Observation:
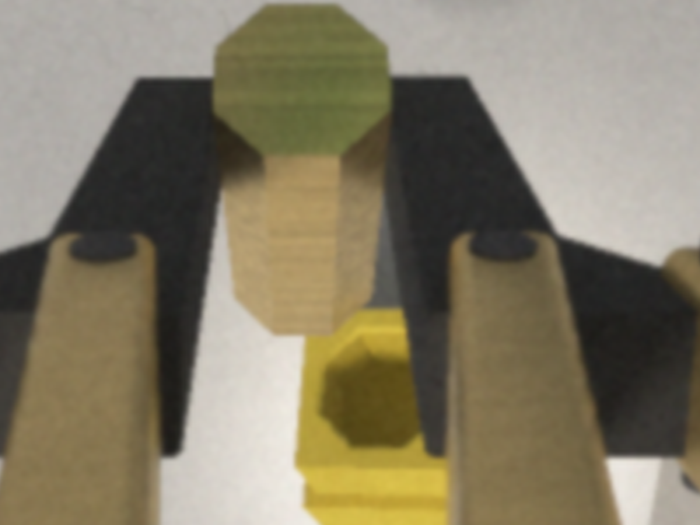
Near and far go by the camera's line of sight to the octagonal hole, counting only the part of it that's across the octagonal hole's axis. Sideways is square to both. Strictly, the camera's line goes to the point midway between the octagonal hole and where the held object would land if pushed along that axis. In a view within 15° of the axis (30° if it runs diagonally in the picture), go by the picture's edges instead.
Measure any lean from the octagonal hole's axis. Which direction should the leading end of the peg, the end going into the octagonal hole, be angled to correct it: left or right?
right
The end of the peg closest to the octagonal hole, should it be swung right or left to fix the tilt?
It should be swung right.
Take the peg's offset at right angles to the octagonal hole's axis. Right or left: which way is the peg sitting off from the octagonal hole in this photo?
left
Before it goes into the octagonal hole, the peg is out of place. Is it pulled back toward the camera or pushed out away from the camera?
Pushed out
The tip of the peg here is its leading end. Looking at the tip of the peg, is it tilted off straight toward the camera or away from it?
Away
